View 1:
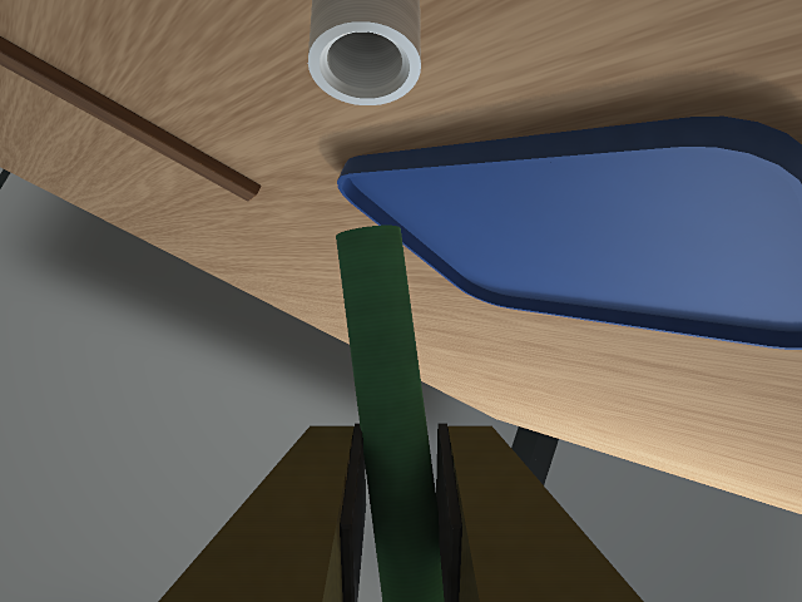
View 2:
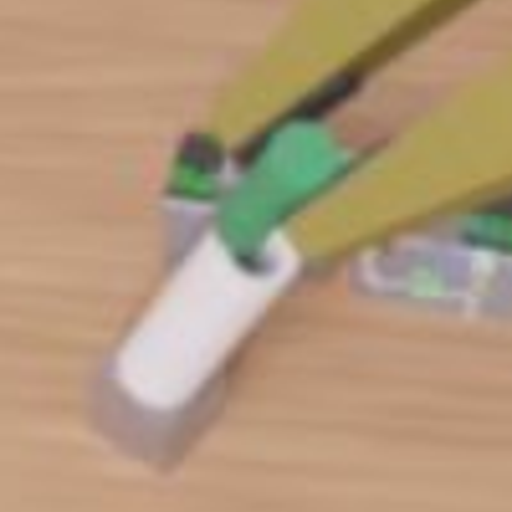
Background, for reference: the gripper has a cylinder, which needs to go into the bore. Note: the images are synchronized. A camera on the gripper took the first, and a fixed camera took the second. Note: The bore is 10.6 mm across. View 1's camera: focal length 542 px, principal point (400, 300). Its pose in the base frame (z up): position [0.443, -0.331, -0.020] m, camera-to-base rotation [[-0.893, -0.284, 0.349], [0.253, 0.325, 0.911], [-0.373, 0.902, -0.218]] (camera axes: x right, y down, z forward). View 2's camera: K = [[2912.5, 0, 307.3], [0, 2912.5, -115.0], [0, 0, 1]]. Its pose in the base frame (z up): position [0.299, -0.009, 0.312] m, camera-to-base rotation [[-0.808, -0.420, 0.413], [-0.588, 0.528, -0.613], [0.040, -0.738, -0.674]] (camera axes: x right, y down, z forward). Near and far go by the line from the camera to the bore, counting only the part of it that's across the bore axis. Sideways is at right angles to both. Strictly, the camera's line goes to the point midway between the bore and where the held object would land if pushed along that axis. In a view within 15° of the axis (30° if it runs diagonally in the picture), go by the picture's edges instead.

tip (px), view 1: (368, 232)
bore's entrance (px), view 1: (364, 67)
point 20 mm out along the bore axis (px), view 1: (361, 192)
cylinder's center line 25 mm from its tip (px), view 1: (390, 400)
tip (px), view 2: (241, 224)
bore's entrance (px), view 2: (257, 244)
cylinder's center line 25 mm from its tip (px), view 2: (267, 195)
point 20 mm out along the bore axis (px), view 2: (298, 192)
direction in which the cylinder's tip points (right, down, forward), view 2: [-0.18, 0.29, 0.94]
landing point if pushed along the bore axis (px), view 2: (203, 275)
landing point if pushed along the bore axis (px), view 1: (370, 122)
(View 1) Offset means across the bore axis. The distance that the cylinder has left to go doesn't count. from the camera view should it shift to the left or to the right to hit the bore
to the left
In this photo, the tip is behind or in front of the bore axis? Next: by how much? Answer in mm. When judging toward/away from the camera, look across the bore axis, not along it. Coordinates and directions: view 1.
11.9 mm behind
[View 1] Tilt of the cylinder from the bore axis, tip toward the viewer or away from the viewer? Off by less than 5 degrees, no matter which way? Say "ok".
toward
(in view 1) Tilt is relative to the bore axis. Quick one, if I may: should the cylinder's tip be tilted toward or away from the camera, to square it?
Away
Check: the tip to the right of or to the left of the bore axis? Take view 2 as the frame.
left
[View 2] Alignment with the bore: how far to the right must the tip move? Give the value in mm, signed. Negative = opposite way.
4.0
